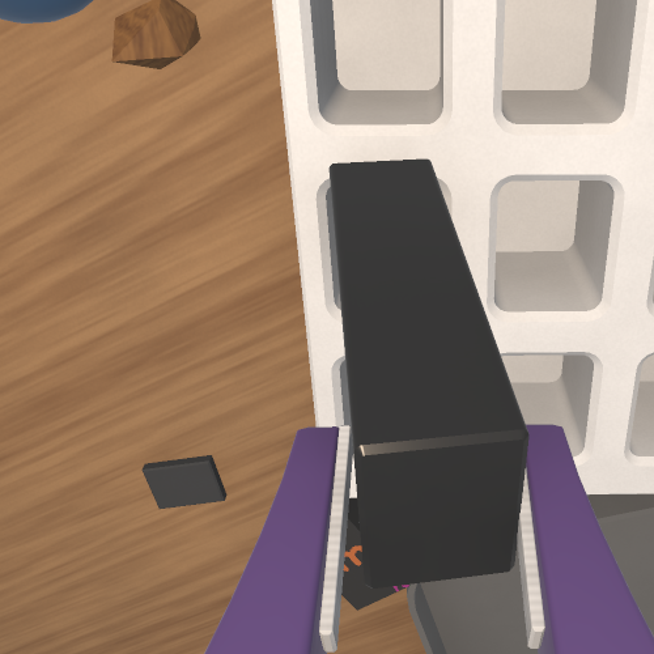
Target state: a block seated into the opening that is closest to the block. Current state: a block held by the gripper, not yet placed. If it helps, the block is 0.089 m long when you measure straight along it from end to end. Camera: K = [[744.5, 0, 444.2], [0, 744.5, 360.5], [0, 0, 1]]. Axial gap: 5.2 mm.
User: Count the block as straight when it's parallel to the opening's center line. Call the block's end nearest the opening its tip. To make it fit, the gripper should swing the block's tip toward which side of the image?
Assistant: Right
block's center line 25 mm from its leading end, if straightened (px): [376, 261]
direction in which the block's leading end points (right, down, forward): [-0.16, -0.60, 0.78]
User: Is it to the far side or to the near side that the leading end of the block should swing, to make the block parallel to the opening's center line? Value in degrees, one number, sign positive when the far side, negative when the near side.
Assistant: 6
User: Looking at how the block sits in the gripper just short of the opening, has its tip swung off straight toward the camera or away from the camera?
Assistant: Its tip has swung 6° toward the camera.
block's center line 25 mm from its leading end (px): [393, 275]
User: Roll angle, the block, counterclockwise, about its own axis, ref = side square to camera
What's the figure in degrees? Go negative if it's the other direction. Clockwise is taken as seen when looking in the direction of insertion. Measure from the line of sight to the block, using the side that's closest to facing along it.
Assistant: -8
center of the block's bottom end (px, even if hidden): [382, 219]
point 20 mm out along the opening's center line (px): [382, 287]
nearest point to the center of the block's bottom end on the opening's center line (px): [385, 261]
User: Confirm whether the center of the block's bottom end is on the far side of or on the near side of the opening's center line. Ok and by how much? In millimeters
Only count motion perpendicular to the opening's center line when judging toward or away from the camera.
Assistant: 10 mm to the near side
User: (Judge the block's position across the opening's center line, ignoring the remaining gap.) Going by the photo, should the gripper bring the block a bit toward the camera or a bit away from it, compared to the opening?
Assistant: A bit away from the camera, 10 mm.
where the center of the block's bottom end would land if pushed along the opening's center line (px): [383, 212]
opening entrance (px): [386, 253]
